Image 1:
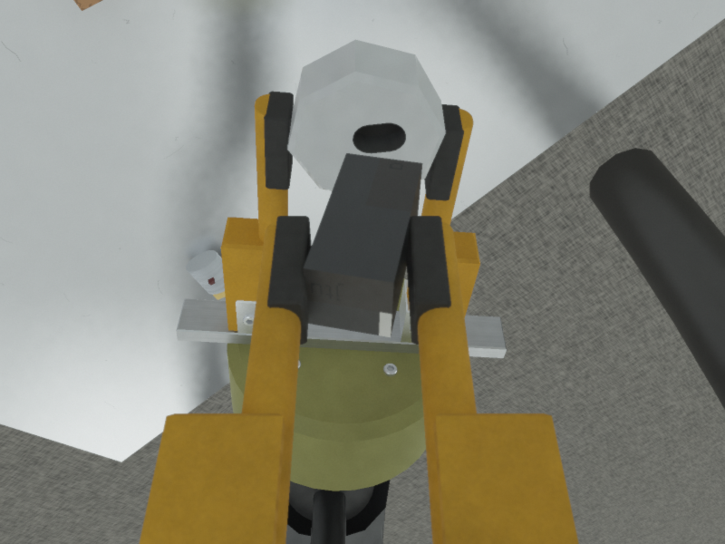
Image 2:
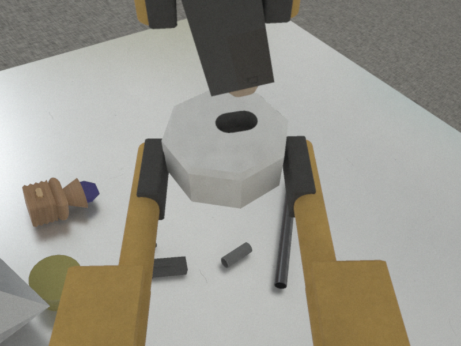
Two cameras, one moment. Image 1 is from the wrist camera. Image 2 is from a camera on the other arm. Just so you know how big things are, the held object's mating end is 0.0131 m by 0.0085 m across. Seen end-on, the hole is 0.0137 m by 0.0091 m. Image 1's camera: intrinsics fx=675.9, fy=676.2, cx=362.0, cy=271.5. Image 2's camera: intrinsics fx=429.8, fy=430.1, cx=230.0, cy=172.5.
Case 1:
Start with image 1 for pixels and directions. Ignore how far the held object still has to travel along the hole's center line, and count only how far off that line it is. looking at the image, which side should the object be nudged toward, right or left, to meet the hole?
left
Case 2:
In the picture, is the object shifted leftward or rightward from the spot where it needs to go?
It's shifted rightward.
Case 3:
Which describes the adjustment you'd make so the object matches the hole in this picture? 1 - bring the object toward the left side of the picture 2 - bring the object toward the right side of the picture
1
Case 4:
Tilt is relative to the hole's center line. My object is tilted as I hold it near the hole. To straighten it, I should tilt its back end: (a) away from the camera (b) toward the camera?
a
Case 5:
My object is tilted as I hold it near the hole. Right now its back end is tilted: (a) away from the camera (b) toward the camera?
b
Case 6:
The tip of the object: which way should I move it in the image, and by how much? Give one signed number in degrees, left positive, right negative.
12°
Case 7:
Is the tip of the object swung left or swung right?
It's swung right.
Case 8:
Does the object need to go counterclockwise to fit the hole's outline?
Yes
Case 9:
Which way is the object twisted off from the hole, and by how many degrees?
Clockwise, 7°
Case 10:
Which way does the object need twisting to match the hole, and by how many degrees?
Counterclockwise, 7°
